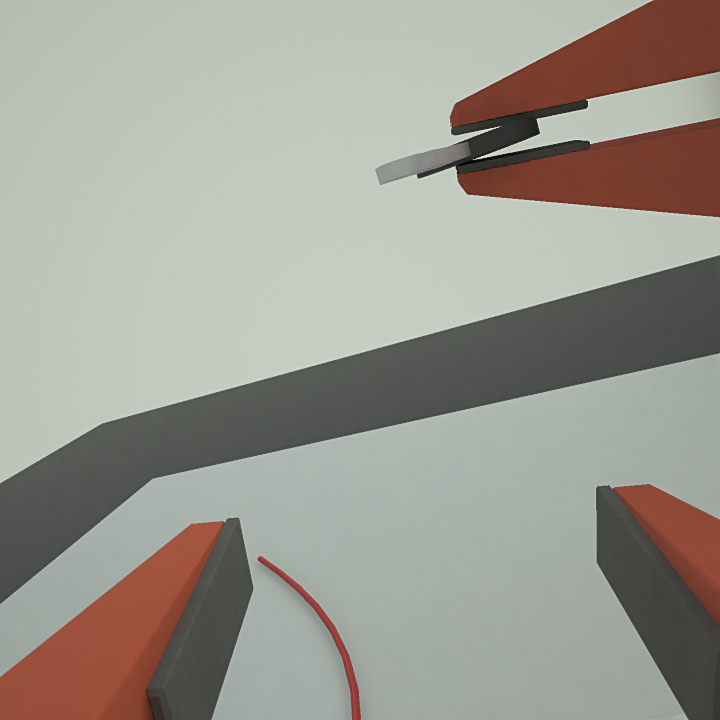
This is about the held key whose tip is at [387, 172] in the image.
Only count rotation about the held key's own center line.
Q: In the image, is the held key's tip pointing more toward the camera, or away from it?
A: Toward
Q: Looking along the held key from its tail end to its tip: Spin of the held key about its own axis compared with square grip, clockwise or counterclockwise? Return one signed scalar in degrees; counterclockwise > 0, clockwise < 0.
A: -10
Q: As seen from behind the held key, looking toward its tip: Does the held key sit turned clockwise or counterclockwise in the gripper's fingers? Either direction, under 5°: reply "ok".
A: Clockwise
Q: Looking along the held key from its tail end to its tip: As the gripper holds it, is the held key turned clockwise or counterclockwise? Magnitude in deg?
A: 10° clockwise
